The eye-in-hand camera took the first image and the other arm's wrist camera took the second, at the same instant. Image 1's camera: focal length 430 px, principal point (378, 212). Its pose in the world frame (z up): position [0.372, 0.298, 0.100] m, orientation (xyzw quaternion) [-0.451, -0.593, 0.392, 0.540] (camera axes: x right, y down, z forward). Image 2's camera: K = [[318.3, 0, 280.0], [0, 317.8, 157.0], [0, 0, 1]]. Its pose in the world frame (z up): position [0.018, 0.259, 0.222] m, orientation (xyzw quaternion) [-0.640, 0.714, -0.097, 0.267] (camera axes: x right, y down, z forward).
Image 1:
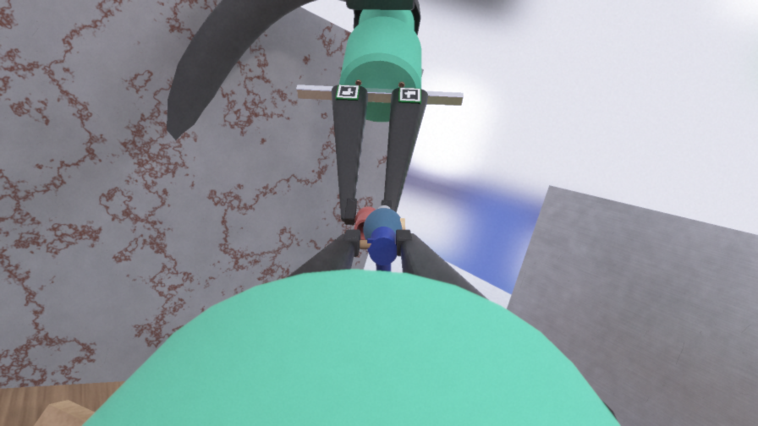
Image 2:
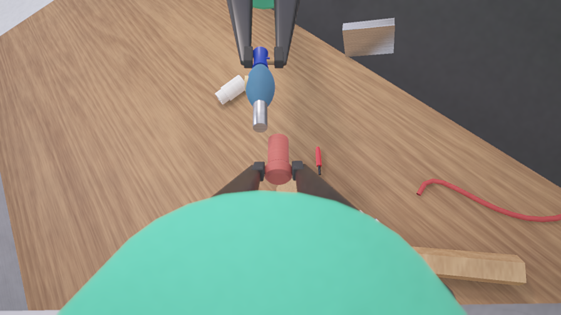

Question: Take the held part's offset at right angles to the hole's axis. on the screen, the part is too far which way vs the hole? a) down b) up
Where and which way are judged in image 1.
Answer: b
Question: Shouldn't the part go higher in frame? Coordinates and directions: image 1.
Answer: No
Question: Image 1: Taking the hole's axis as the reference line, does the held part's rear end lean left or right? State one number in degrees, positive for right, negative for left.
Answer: 1
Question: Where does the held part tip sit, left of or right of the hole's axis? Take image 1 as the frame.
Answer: Right
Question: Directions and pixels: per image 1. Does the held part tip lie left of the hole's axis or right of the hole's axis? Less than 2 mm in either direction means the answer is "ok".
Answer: Right
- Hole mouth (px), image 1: (364, 229)
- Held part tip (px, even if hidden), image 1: (384, 213)
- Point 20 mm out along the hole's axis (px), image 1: (362, 239)
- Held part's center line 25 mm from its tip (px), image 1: (383, 223)
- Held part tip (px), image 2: (260, 127)
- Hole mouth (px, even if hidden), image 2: (278, 139)
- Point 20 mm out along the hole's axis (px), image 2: (278, 116)
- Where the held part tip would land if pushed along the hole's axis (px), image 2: (260, 128)
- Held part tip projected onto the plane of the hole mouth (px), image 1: (384, 212)
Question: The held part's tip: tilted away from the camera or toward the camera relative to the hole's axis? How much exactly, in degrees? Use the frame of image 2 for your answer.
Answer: 0°
